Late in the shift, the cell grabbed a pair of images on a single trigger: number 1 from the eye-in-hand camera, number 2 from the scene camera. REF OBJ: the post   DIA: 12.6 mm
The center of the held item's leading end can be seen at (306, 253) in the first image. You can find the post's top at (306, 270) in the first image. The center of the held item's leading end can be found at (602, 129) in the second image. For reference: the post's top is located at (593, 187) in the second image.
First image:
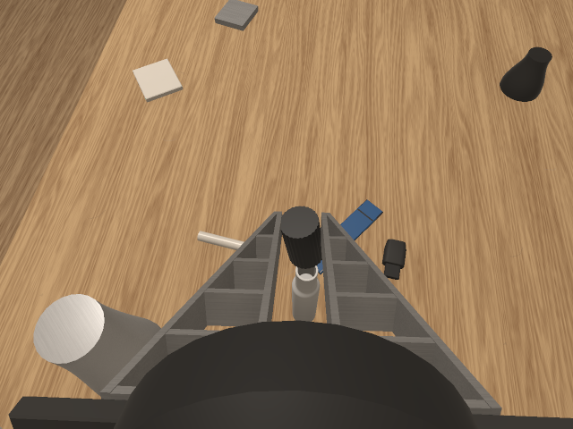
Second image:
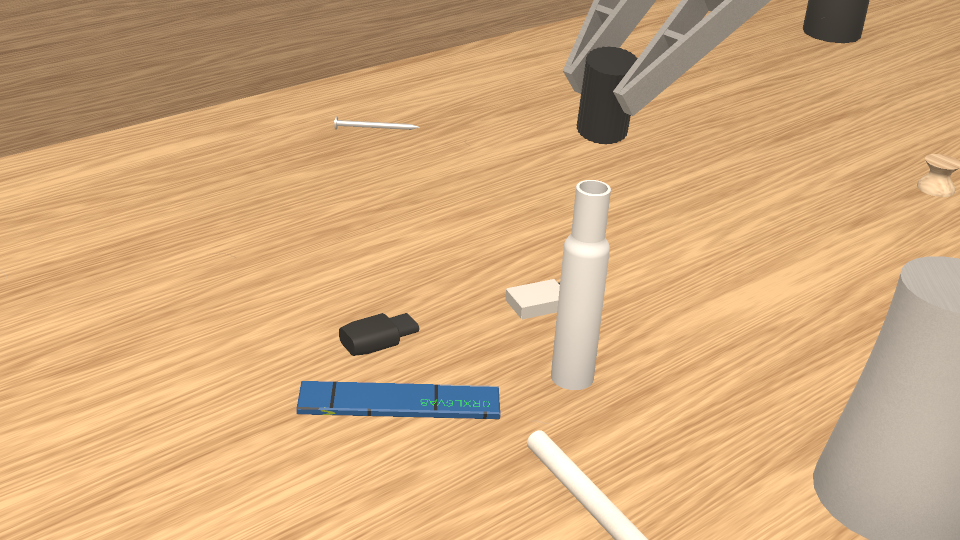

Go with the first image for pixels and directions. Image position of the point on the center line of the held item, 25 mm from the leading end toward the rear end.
(299, 225)

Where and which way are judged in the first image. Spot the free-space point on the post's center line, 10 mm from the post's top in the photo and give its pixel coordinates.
(307, 263)

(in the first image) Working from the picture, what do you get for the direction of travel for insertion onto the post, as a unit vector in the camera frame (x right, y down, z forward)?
[0.02, 0.49, 0.87]

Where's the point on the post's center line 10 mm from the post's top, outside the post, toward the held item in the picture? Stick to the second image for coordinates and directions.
(596, 162)

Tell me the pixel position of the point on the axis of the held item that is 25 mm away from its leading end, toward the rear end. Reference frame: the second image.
(611, 68)

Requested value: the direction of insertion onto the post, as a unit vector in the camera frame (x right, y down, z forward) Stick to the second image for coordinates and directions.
[-0.06, 0.86, 0.51]

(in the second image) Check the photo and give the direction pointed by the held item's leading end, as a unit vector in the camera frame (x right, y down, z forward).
[-0.07, 0.74, 0.66]

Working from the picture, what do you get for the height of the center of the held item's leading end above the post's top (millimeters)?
23.2 mm

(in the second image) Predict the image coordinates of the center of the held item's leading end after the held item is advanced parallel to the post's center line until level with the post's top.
(595, 188)

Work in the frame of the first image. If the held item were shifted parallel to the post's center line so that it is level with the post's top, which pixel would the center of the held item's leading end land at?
(305, 270)

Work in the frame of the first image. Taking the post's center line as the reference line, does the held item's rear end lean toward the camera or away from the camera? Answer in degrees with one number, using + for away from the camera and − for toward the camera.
6.8

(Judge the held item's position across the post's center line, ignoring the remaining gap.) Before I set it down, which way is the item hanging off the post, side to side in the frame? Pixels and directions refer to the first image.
Left

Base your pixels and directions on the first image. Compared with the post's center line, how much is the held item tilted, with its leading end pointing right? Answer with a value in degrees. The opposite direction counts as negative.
8.6

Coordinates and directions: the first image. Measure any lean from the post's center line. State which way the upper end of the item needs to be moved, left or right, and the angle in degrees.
Right, 8.6 degrees

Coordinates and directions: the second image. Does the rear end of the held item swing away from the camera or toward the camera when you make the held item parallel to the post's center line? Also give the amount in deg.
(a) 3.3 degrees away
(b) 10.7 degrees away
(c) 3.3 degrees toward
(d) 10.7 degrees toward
b

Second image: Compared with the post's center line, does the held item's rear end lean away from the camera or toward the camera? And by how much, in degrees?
Toward, 10.7 degrees
